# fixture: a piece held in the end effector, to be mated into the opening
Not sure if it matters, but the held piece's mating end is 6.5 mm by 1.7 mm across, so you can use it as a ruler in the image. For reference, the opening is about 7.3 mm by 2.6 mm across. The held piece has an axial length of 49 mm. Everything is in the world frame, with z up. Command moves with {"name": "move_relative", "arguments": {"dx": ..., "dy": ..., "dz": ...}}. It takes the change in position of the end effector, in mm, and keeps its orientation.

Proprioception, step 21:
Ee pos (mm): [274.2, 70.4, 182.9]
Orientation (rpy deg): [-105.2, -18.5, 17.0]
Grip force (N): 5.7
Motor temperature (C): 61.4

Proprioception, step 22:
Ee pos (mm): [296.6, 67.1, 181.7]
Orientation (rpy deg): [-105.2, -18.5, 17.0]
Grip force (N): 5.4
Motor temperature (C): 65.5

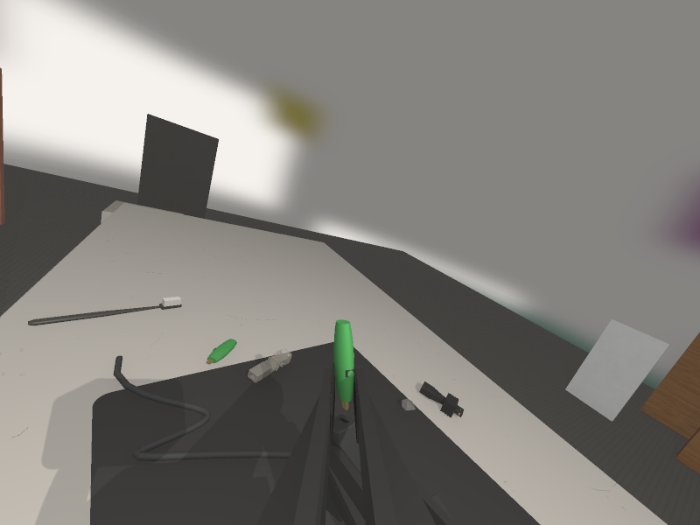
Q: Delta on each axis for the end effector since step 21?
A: [22.4, -3.3, -1.2]
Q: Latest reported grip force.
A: 5.4 N
